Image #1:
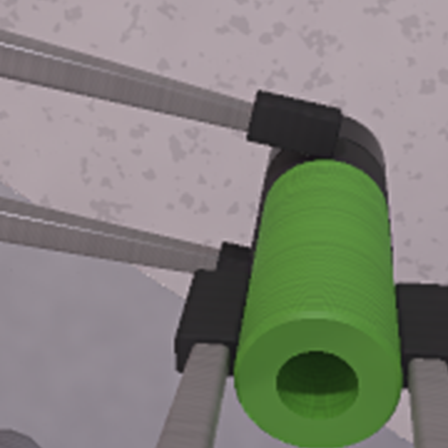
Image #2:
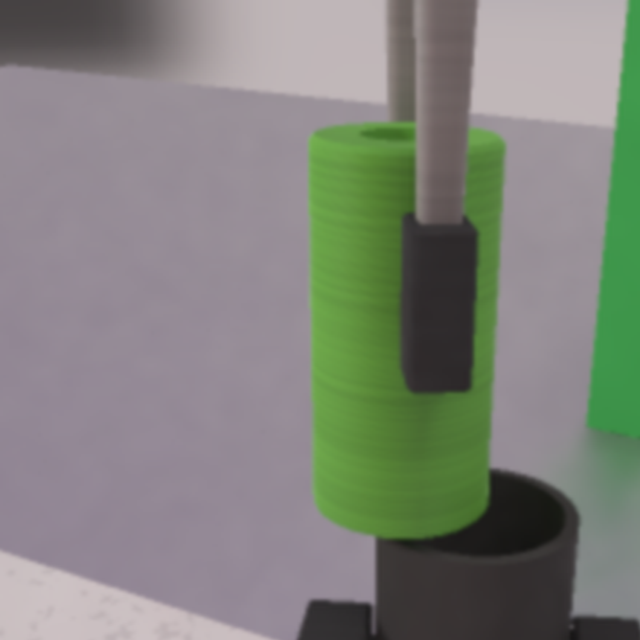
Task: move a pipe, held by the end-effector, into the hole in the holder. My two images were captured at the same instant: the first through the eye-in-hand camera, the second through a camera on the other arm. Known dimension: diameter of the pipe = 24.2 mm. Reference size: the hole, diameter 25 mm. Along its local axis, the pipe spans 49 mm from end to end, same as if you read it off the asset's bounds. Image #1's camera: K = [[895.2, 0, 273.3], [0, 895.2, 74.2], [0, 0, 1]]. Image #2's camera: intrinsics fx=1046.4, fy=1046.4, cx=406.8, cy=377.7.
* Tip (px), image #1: [325, 216]
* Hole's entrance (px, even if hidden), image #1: [321, 257]
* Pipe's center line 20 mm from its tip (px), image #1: [322, 273]
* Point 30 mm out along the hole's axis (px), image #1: [316, 351]
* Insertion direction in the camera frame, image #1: [0.08, -0.34, 0.94]
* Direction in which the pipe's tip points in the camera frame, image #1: [0.08, -0.34, 0.94]
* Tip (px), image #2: [400, 495]
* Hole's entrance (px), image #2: [477, 511]
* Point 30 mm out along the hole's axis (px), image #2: [486, 307]
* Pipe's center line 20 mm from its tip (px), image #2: [403, 359]
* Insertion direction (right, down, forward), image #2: [-0.02, 0.93, 0.36]
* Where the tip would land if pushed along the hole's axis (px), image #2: [400, 512]
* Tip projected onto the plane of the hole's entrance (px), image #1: [325, 210]
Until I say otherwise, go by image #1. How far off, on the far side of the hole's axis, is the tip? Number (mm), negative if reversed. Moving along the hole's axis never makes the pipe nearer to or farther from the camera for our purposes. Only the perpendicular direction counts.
-10.8
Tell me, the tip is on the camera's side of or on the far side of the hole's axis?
Camera's side
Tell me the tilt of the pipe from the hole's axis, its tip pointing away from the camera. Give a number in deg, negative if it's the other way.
0
